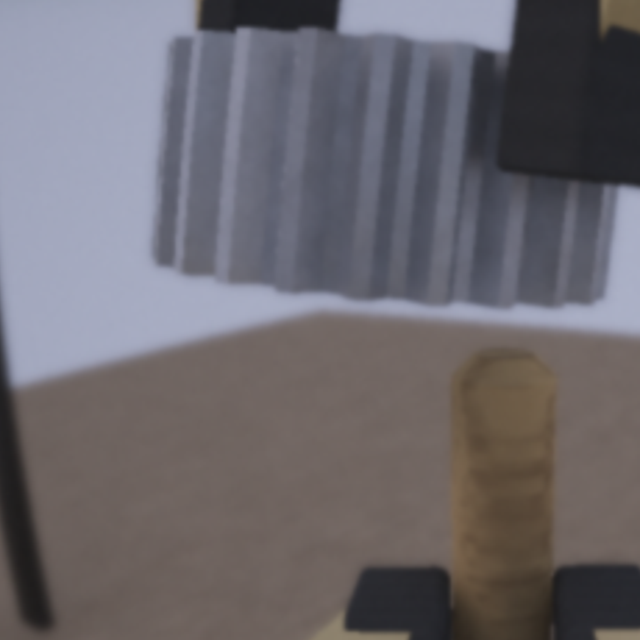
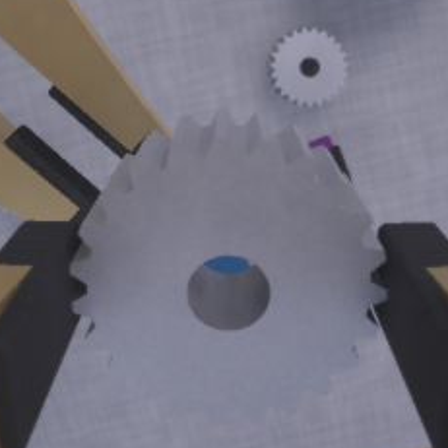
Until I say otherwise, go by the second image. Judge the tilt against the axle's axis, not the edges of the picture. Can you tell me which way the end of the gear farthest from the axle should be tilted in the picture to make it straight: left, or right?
Right
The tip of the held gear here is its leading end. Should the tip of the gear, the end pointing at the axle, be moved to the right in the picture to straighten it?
No
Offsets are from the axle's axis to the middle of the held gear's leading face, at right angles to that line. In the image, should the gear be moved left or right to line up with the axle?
Left
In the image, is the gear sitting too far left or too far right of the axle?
Right
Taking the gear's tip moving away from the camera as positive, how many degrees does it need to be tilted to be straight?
4.0°
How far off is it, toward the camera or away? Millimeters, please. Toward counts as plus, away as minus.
+6.4 mm
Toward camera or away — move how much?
6.4 mm away from the camera.
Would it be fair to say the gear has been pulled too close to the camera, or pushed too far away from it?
pulled
